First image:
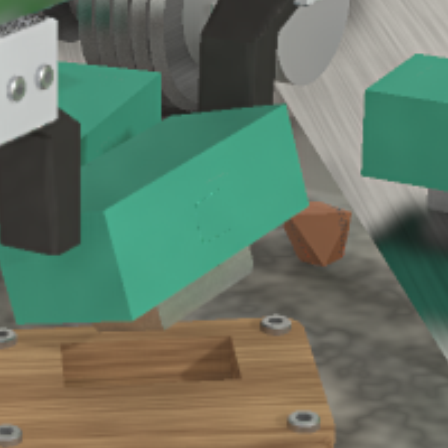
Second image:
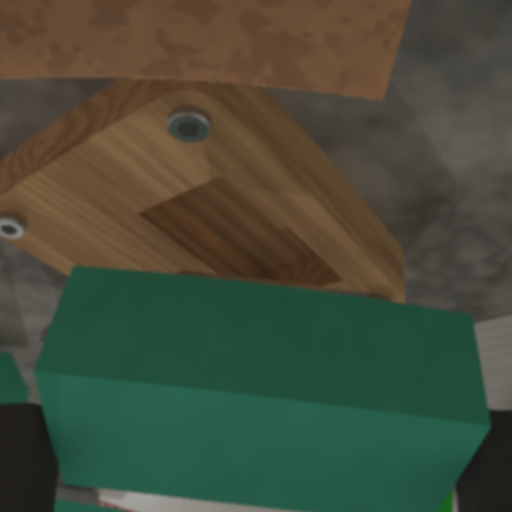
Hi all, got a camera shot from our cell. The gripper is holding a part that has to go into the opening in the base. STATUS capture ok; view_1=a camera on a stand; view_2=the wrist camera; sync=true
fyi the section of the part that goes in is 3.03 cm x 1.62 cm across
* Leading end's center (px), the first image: x=175, y=302
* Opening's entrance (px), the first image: x=149, y=361
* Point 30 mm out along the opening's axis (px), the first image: x=148, y=214
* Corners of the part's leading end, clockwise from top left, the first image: x=99, y=332, x=186, y=275, x=251, y=272, x=164, y=330
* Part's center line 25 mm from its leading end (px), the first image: x=143, y=175
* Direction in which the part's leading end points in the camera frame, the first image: [0.28, 0.90, 0.34]
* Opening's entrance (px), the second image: x=245, y=246
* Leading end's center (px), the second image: x=268, y=315
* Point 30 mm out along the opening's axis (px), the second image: x=227, y=413
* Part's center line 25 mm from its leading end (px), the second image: x=256, y=440
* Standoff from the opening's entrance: 11.1 mm
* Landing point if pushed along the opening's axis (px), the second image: x=273, y=259
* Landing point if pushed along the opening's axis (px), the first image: x=175, y=355
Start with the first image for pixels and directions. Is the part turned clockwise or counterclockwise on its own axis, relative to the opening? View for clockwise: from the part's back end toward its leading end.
Counterclockwise
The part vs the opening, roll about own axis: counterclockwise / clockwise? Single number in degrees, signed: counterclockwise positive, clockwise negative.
50.5
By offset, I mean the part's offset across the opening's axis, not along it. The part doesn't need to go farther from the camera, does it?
No, it doesn't.
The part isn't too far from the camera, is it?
Yes, it is.
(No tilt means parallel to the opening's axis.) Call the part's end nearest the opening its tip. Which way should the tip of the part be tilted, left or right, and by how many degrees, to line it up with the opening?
Left, 13.7 degrees
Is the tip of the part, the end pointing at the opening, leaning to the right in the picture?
Yes
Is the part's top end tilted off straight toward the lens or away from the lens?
Away from the lens, 8.4 degrees.
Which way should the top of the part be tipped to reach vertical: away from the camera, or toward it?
toward
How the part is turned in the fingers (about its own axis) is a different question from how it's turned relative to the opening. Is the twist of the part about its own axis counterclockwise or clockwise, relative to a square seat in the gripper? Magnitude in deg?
Clockwise, 5.0°
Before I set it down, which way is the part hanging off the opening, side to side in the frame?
Right
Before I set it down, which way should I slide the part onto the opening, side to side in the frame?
Left
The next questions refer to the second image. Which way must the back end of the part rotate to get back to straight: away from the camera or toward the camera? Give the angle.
Away from the camera, 16.0°
